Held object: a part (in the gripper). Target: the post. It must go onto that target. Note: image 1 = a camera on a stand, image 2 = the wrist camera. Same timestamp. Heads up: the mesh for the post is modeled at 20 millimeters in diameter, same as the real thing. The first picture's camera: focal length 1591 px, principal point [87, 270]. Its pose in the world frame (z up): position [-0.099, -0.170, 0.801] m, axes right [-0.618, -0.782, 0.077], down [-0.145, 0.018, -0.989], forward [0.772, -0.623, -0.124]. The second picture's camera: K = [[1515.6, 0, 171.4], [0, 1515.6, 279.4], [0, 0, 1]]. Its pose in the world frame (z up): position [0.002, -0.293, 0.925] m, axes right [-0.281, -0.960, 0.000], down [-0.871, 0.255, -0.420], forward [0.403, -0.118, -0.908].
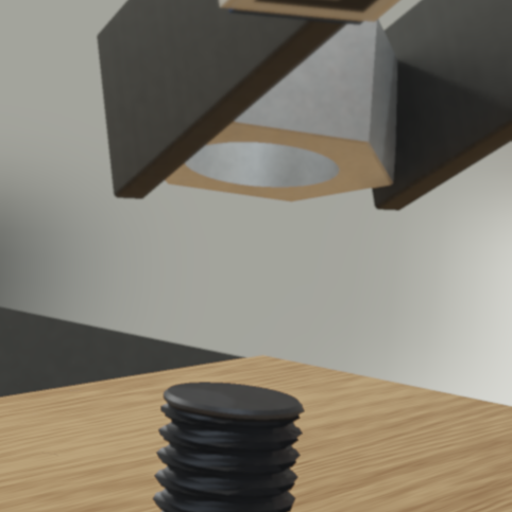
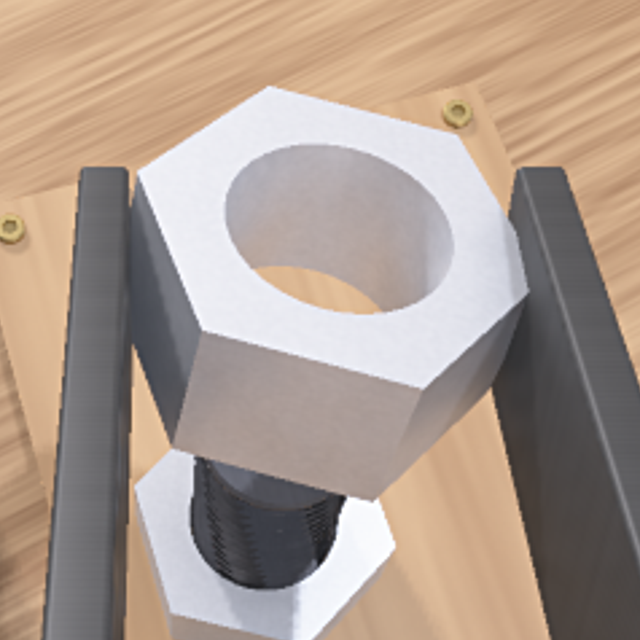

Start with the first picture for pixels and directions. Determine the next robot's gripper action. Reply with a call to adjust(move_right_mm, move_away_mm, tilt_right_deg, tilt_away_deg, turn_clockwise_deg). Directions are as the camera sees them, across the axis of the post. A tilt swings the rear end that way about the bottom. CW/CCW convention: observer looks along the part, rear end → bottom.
adjust(-0.9, 2.6, 0, -19, 0)
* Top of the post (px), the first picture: [233, 395]
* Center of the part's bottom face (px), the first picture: [260, 165]
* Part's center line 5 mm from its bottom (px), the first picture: [263, 129]
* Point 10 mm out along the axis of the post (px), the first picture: [239, 323]
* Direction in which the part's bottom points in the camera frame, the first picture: [-0.10, 0.97, -0.21]
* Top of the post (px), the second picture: [281, 428]
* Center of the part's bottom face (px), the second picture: [299, 345]
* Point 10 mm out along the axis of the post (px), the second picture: [287, 398]
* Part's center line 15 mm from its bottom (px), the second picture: [334, 240]
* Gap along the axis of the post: 31.9 mm
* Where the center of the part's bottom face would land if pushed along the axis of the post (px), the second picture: [278, 450]
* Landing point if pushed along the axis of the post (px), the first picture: [239, 399]
